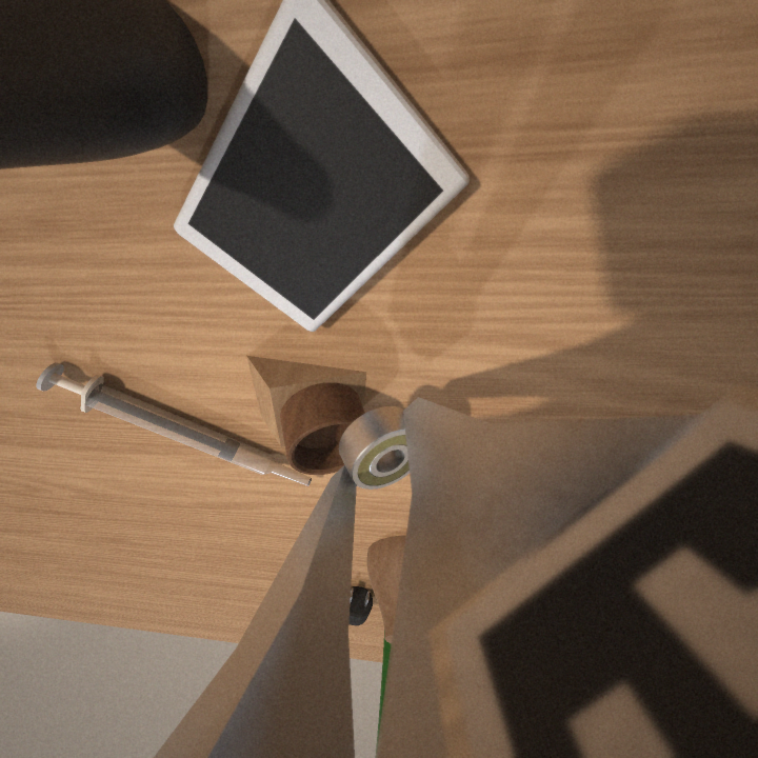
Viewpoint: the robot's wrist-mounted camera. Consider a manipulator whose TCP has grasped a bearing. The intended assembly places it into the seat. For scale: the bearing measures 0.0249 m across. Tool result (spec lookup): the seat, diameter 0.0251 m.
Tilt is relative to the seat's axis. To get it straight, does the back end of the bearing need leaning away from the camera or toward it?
Away from the camera
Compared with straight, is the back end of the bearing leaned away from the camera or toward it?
Toward the camera
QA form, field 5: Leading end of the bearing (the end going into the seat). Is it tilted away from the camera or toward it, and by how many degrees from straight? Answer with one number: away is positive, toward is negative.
4.6°
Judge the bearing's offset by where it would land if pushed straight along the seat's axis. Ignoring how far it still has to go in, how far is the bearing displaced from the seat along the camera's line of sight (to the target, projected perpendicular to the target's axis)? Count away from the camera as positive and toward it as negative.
-8 mm
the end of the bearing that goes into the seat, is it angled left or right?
left
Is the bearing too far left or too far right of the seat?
right
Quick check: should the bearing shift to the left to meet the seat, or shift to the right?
It should shift to the left.
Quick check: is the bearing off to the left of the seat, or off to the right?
It's off to the right.
